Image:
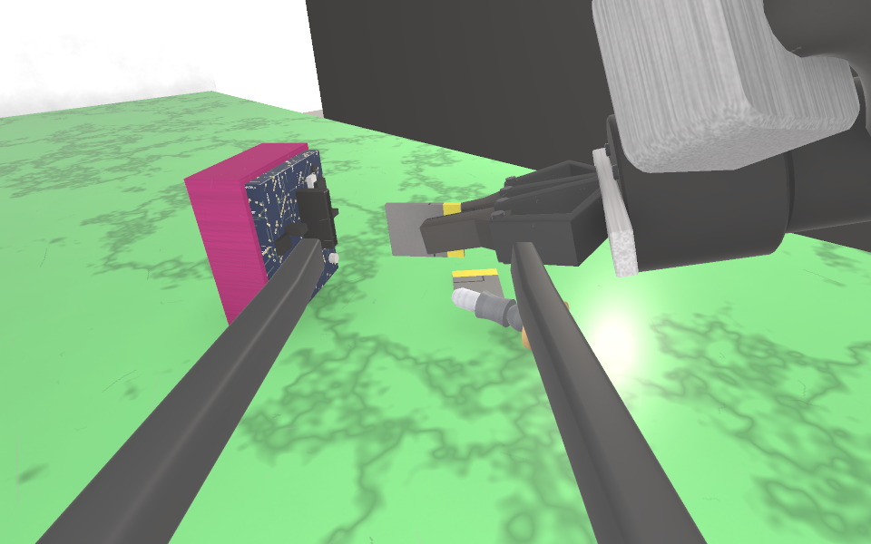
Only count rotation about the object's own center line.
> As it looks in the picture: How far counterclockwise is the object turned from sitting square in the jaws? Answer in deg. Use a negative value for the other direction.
+4
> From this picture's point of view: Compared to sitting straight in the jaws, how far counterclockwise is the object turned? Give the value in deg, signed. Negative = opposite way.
+4
